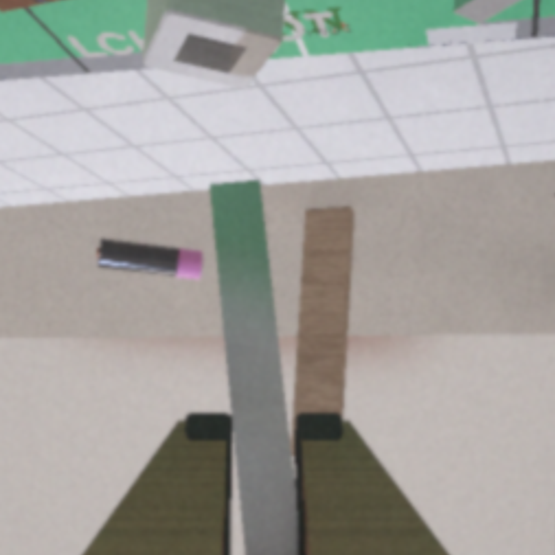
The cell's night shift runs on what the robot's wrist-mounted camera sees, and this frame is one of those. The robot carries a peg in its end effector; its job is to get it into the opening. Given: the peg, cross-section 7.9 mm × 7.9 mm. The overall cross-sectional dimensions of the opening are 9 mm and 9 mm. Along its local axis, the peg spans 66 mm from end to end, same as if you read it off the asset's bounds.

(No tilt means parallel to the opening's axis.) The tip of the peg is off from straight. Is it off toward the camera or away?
away
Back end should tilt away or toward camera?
away
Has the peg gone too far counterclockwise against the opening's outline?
Yes
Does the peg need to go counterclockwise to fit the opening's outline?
No
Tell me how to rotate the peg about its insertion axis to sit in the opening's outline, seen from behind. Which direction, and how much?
Clockwise, 19 degrees
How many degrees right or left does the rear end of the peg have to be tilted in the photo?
9° left.
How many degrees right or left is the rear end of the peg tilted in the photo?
9° right.
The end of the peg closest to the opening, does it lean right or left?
It leans left.
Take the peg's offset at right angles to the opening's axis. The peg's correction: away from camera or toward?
Toward the camera.
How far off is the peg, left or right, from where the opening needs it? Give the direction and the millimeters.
5.5 mm right
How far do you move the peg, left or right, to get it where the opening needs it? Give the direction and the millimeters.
5.5 mm left
